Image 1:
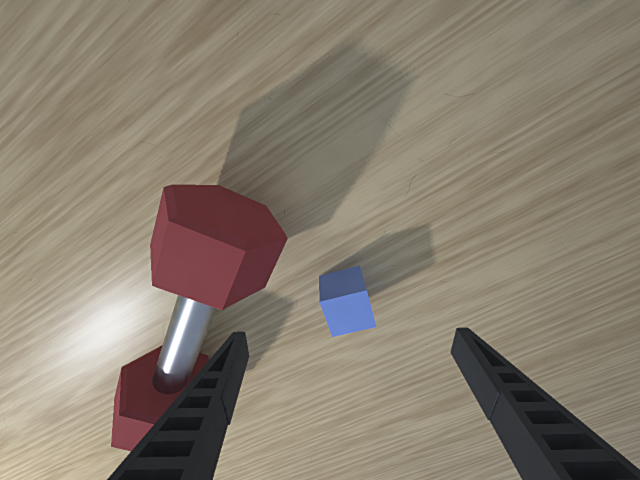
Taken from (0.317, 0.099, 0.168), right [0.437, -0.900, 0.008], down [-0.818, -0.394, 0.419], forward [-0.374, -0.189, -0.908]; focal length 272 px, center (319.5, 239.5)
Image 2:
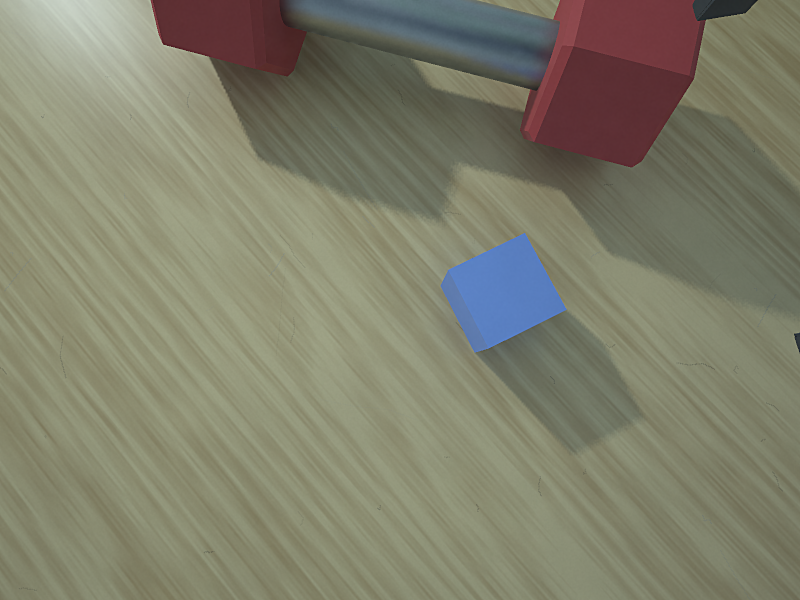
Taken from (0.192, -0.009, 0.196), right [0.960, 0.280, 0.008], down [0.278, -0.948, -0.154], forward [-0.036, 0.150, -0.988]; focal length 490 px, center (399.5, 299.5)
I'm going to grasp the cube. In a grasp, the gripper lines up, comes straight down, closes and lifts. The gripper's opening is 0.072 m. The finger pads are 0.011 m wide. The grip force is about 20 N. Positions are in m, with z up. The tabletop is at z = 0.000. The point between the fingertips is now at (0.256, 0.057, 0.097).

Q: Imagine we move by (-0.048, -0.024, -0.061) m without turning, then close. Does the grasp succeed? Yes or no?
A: No
